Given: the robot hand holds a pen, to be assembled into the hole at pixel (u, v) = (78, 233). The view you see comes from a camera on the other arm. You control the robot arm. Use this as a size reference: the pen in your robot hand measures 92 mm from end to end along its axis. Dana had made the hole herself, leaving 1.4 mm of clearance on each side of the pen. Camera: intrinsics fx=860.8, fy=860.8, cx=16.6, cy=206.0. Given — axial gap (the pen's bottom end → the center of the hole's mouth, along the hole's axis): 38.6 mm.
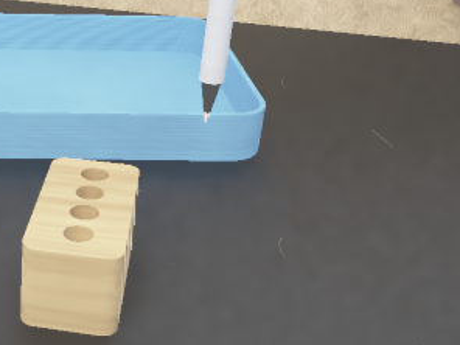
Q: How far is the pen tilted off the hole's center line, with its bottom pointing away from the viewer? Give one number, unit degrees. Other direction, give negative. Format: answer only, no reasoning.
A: 0
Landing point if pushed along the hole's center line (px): (191, 223)
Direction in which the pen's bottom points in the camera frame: [-0.02, 0.87, 0.50]
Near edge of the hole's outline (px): (76, 242)
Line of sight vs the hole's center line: 58°
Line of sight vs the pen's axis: 66°

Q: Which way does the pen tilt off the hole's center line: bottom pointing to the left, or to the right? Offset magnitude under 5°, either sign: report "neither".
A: neither

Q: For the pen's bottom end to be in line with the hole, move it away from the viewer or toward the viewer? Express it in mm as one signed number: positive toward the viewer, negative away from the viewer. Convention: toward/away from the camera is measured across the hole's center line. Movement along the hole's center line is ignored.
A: +15
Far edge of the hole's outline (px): (80, 225)
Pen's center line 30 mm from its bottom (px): (218, 33)
